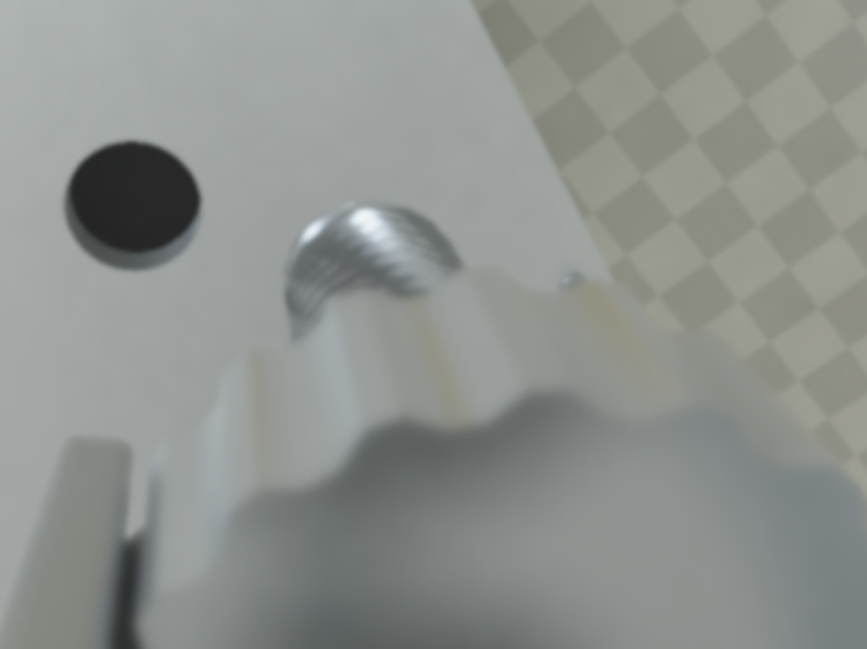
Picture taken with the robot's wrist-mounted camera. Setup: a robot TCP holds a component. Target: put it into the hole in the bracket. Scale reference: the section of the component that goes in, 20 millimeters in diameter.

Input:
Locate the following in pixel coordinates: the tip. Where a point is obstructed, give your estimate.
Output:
(370, 280)
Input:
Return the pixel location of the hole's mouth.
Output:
(133, 207)
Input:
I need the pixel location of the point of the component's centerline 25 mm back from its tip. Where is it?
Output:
(403, 381)
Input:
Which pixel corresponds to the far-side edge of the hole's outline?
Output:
(138, 271)
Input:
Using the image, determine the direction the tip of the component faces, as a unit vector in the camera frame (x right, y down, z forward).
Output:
[0.00, -0.34, 0.94]
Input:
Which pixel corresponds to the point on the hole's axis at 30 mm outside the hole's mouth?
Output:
(119, 286)
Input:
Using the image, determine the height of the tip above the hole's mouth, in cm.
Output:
4.46
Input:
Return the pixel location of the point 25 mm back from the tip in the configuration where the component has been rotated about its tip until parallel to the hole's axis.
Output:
(402, 383)
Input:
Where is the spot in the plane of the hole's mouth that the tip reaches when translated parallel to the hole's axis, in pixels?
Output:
(334, 162)
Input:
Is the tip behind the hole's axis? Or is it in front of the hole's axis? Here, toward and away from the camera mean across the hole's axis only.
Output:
In front
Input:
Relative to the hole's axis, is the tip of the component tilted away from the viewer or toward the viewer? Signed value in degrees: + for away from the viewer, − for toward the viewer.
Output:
1
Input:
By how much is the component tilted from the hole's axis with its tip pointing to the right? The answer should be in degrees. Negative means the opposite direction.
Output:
0
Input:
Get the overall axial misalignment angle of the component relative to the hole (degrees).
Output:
1
